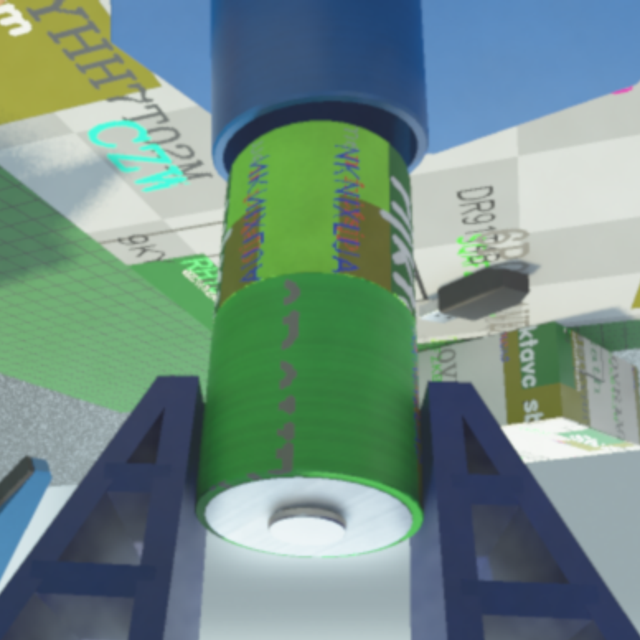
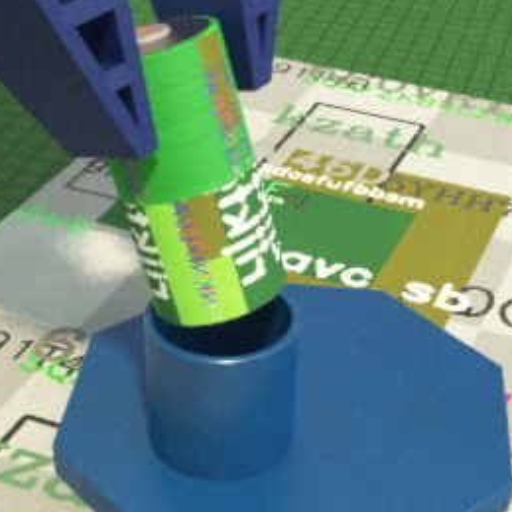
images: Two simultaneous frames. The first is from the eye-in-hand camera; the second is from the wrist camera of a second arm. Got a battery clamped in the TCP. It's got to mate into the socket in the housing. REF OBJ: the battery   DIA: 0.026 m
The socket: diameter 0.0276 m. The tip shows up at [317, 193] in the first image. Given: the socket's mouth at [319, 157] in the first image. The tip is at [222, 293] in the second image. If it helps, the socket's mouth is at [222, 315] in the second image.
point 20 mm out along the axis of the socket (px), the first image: [323, 291]
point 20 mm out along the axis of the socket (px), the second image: [222, 226]
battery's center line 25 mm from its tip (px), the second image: [185, 173]
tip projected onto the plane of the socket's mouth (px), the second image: [222, 316]
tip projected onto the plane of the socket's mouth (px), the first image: [316, 159]

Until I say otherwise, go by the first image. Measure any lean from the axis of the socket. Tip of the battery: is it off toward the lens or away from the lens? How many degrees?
Away from the lens, 17.8°

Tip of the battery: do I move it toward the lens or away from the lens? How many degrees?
Toward the lens, 17.8°

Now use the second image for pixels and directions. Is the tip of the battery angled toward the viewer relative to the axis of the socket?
yes

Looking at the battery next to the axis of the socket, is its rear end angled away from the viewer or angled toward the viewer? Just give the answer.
away
